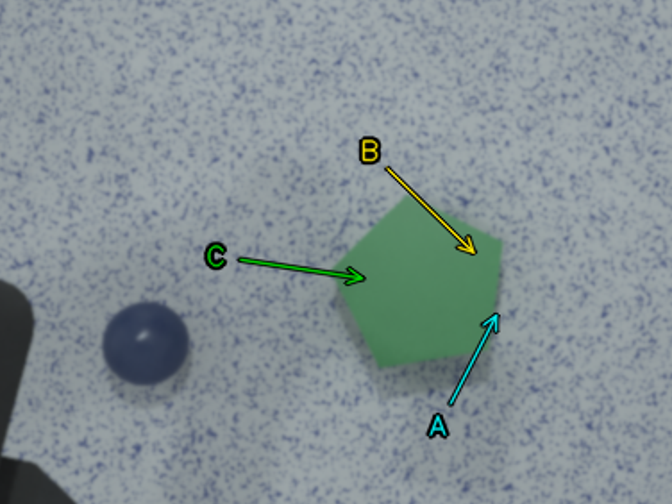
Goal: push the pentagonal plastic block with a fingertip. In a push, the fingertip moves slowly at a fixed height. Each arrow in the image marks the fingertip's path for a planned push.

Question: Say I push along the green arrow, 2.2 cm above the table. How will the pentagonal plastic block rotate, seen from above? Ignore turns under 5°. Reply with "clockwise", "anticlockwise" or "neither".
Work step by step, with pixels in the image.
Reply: The push goes from (240, 259) to (362, 278).
In the image, it goes mostly right.
The center of mass is at (421, 287).
The push's line passes through the center of mass.
Pushing right, through the center of mass, slides it with almost no turn.
Answer: neither
